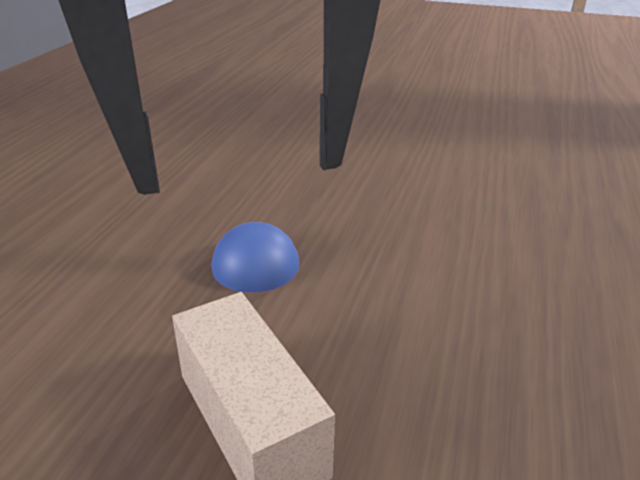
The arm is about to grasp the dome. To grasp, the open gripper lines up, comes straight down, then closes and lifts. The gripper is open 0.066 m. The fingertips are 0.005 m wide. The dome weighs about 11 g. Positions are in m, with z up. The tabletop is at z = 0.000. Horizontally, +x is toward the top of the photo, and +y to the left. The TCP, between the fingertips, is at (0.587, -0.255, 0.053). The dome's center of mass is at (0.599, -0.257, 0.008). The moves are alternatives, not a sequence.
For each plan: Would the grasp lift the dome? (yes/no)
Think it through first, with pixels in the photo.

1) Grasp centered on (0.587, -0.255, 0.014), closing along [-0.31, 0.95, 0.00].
Open fingertips: (172, 270) and (319, 245)
Their height above the table: 0.014 m
Way in: clear.
The fingers overlap it by 0.005 m from their tips.
They meet a corner or a slope.
That's too steep for friction to hold.
Answer: no

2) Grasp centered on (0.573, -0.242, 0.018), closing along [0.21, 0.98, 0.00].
Open fingertips: (139, 256) and (288, 278)
Their height above the table: 0.018 m
Way in: clear.
Between the pads: nothing. They close 0.018 m to the side of it.
Answer: no
